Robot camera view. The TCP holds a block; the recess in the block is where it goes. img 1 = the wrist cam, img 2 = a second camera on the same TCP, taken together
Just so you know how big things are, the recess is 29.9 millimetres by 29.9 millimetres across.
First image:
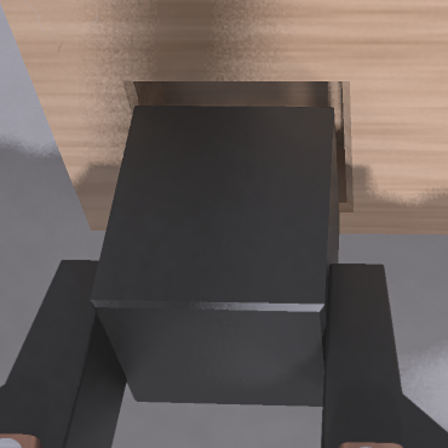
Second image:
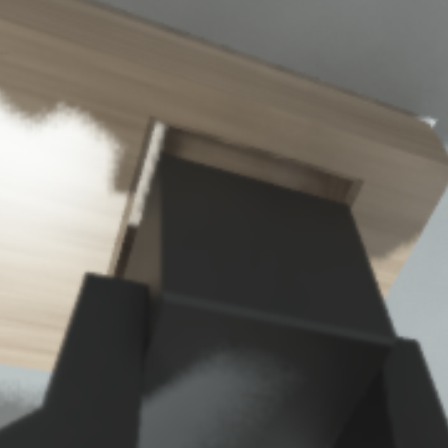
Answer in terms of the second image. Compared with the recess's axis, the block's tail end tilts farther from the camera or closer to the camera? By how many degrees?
0°
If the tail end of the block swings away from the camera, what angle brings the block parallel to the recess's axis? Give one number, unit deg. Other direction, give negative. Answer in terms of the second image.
0
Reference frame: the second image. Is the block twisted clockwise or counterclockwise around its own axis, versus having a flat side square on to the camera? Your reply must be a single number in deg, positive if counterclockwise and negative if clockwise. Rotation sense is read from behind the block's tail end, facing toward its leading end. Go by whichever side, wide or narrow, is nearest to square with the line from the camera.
-23
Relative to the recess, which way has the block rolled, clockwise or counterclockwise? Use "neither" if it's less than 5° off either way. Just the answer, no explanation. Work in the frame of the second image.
neither
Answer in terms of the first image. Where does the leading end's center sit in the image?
[244, 164]
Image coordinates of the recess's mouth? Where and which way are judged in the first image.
[246, 151]
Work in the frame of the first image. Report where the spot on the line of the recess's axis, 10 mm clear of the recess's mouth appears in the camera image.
[240, 206]
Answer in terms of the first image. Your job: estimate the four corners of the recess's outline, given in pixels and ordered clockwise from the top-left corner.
[131, 86], [341, 86], [346, 208], [165, 206]
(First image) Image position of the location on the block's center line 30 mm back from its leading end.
[221, 350]
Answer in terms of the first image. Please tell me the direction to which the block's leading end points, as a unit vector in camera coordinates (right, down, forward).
[0.05, -0.75, 0.67]
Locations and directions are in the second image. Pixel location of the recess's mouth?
[229, 240]
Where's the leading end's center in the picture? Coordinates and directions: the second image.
[229, 255]
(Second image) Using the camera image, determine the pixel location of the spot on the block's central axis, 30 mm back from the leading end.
[246, 397]
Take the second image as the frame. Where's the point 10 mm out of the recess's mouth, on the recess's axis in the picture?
[234, 279]
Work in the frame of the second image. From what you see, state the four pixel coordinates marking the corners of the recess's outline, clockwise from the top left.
[156, 125], [355, 184], [286, 329], [108, 293]
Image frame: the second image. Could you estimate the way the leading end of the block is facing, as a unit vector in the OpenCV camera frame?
[-0.19, -0.65, 0.73]
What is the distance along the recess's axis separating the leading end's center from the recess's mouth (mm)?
2.9 mm
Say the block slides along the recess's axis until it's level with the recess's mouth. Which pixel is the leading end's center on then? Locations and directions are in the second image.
[227, 244]
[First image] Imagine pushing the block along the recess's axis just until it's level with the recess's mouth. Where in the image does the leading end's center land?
[246, 148]
